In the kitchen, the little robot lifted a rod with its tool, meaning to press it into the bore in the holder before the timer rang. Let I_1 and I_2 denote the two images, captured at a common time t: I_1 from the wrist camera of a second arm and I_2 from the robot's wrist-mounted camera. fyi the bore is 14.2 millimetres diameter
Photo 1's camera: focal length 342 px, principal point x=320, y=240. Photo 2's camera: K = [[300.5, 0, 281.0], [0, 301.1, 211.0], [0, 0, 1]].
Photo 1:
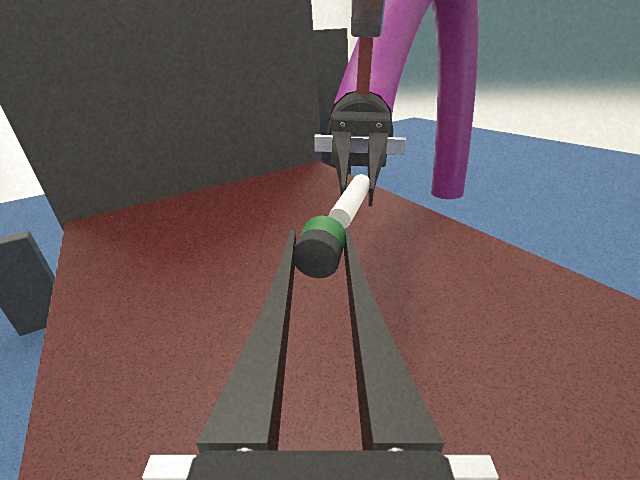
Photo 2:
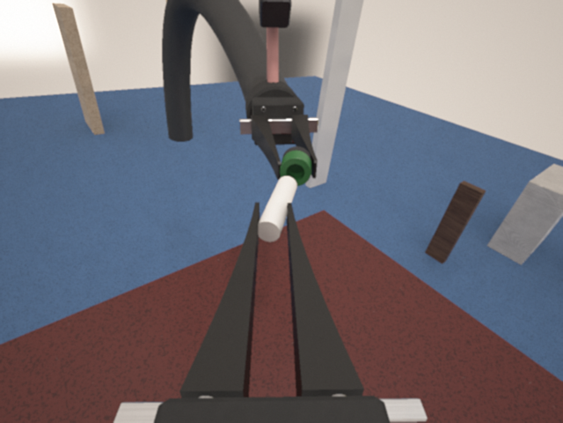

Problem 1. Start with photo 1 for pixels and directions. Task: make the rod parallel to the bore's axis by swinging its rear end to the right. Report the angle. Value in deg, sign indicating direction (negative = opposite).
-6.7

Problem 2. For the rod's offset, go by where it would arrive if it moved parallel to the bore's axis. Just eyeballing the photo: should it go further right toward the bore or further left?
It should go further left.

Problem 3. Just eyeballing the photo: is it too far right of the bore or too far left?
It's too far right.
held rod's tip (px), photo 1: x=339, y=219
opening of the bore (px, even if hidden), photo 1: x=324, y=234
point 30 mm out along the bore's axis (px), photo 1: x=334, y=209
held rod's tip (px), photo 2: x=287, y=185
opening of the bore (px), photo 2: x=295, y=172
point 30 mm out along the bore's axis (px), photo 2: x=293, y=191
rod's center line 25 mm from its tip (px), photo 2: x=279, y=202
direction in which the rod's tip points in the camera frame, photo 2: [0.21, -0.53, 0.82]
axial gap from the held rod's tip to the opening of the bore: 20 mm
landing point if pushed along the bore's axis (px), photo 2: x=289, y=172
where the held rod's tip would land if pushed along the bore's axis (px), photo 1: x=333, y=236
